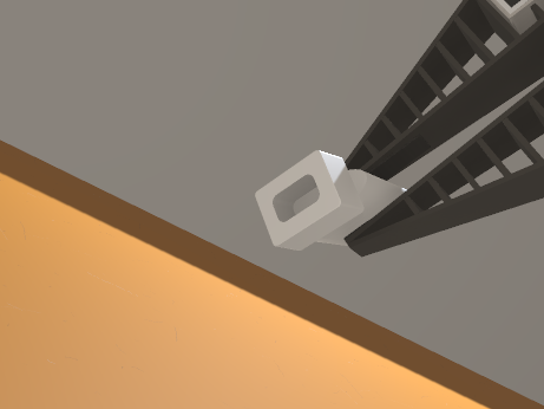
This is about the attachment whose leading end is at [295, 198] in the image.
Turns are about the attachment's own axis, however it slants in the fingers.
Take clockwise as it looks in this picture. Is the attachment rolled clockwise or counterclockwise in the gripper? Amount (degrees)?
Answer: Clockwise, 12°
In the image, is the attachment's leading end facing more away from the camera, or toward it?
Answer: Toward
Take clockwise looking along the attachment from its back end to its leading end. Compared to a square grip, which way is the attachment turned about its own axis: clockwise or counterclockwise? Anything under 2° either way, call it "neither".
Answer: Counterclockwise
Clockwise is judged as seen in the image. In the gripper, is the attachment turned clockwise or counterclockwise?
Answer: Clockwise
